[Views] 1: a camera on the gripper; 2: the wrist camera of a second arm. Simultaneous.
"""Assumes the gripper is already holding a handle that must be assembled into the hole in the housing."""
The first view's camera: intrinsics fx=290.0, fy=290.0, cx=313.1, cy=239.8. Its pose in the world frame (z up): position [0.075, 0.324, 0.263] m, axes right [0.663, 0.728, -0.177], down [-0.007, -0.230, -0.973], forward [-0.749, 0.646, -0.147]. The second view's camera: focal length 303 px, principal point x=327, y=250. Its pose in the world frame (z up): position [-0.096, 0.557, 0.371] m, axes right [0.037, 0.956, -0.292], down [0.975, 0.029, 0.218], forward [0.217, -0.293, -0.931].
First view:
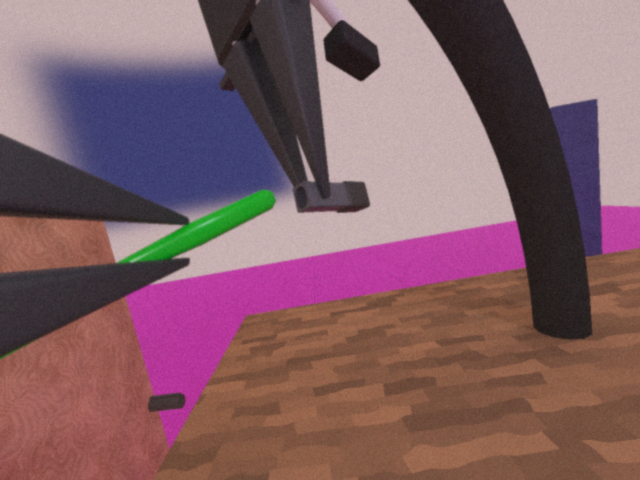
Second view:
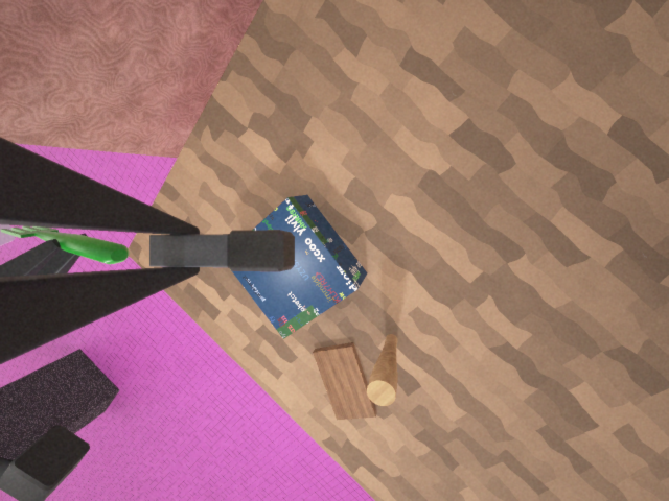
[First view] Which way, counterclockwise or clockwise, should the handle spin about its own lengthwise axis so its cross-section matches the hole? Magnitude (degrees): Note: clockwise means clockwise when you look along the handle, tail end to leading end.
Counterclockwise, 15 deg
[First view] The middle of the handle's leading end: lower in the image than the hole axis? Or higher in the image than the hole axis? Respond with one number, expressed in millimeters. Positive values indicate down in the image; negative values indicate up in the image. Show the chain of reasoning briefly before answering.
Leading end at x=272, y=196, hole at x=301, y=197
Gap along the axis ≈ 23.5 mm
Pushed straight in, it lands at x=303, y=197
Its miss has a component of 0.3 px up in the image
Scale that way ≈ 1.59 px/mm
Offset = 0.3 / 1.59 = 0.2 mm
=> -0.2
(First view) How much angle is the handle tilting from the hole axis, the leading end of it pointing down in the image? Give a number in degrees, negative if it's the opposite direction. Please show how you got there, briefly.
Leading end at x=272, y=196
50 mm back along its center line: x=192, y=235
If it were straight, that would be at x=182, y=196
The difference has a component of 39.4 px down in the image
At about 2.11 px/mm, that's 39.4 / 2.11 = 18.7 mm
Its tail end leans asin(18.7 / 50) = 22° that way, so its leading end points up in the image
=> -22
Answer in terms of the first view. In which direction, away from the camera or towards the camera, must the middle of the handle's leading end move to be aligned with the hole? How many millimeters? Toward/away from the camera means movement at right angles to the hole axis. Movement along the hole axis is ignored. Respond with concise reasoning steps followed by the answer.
The first view: leading end at x=272, y=196, hole at x=301, y=197
The second view: leading end at x=119, y=255, hole at x=163, y=250
Let g be the gap along the axis, d the offset away from the first view's camera, and s the offset downward in the first view
s ≈ -0.2 mm
In the first view it looks 16.8 mm out along the axis: 0.77 g + 0.63 d = 16.8
In the second view it looks 2.2 mm across the axis (down is positive): -0.94 d - 0.33 s = 2.2
Solving: g = 23.7 mm, d = -2.3 mm
=> Away, 2.3 mm
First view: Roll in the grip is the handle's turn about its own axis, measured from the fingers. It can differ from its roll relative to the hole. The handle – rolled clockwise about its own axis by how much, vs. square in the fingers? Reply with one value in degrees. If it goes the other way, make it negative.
+3
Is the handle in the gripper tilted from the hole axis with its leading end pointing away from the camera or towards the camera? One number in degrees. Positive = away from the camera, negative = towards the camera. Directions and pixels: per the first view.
-1
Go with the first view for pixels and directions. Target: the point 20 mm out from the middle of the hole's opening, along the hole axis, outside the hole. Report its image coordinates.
x=275, y=197
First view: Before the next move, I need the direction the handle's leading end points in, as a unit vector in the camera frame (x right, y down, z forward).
[0.70, -0.46, 0.55]
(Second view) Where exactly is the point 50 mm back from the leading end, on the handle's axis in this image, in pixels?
x=73, y=242
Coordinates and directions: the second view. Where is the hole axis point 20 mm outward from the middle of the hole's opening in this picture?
x=125, y=250
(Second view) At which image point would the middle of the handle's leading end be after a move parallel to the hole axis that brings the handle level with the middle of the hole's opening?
x=164, y=255
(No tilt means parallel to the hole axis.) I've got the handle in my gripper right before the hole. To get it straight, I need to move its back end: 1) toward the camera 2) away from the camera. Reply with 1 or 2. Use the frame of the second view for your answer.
1
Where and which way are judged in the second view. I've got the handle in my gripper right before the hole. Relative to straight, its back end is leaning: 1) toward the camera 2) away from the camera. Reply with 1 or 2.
2
